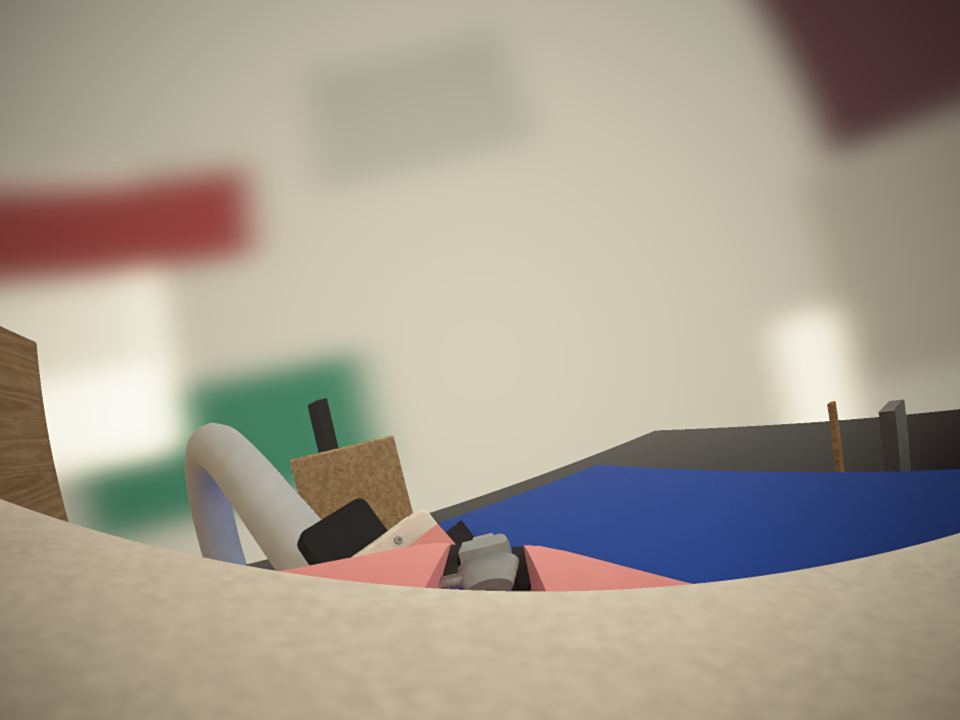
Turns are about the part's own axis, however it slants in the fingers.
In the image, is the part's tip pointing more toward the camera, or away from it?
away

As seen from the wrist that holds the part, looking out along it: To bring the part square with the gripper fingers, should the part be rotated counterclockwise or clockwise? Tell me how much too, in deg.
clockwise, 15°
